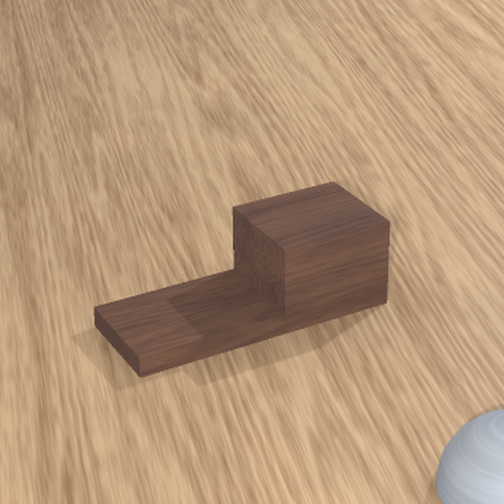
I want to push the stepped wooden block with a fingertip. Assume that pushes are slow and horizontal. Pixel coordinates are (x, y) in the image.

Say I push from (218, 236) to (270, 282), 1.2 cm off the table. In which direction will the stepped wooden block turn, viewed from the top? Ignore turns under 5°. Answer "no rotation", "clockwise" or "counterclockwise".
counterclockwise
